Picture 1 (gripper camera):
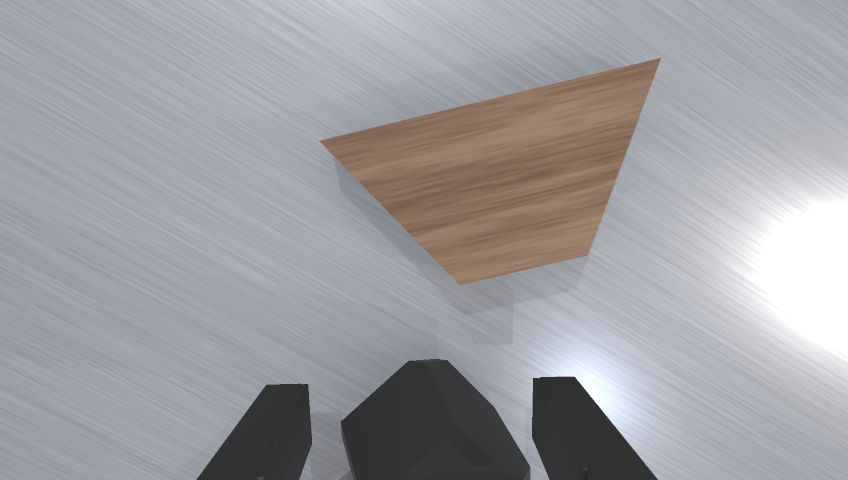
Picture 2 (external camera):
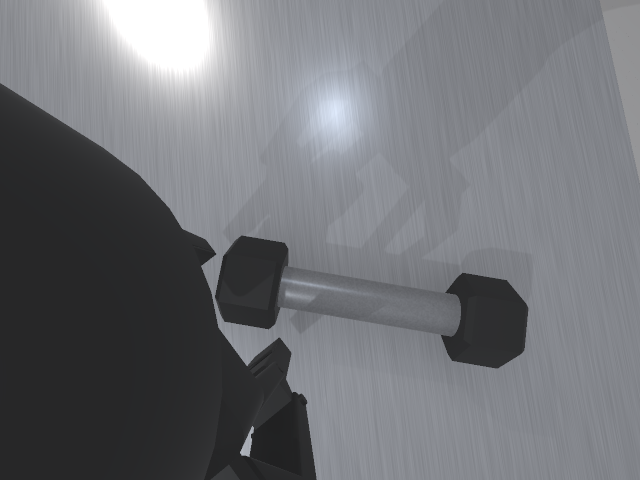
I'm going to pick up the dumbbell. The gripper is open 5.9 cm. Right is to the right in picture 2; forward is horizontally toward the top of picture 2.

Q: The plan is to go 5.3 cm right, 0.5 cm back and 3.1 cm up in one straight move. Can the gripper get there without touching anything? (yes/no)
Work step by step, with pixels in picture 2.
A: Path of the gripper's tip: (235, 304) to (331, 318)
Height above the table: 2.7 cm to 5.8 cm
After 0.9 cm, a finger hits the dumbbell at (227, 254).
Answer: no
